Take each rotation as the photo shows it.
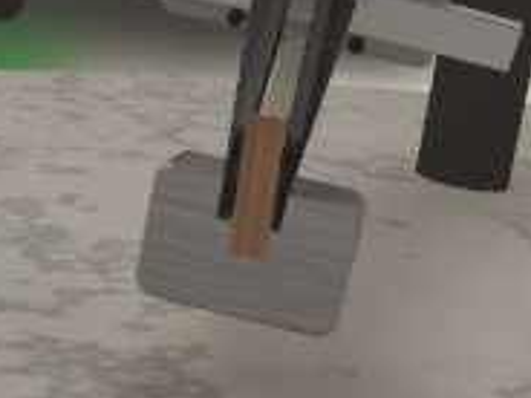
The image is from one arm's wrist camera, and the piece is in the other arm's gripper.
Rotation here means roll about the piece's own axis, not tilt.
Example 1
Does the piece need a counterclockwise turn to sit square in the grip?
No
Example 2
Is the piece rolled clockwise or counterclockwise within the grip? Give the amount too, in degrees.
Counterclockwise, 5°
